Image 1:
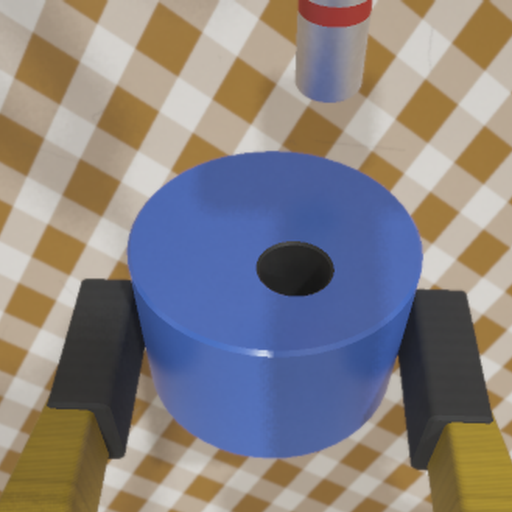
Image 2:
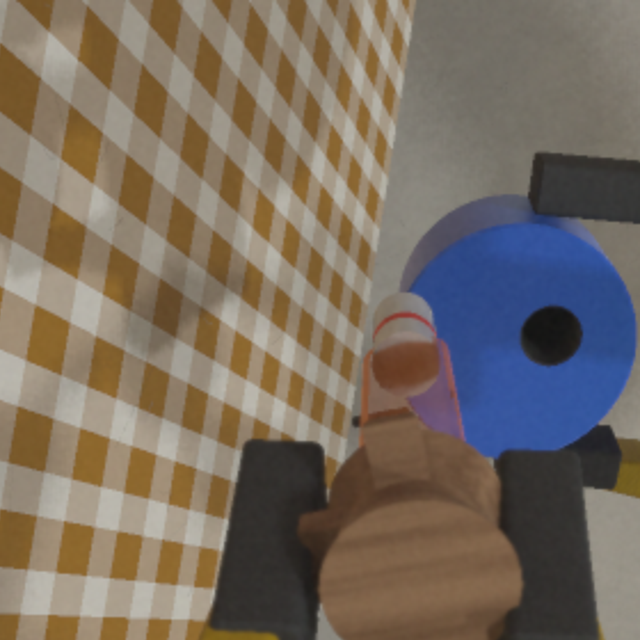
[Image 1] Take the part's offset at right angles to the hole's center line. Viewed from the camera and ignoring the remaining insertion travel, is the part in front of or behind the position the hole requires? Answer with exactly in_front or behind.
behind
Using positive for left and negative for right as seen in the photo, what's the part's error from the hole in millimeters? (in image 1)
-2 mm
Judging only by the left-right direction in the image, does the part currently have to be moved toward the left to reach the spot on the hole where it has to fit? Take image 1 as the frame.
Yes
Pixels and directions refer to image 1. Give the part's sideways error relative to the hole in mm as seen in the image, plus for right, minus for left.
+2 mm
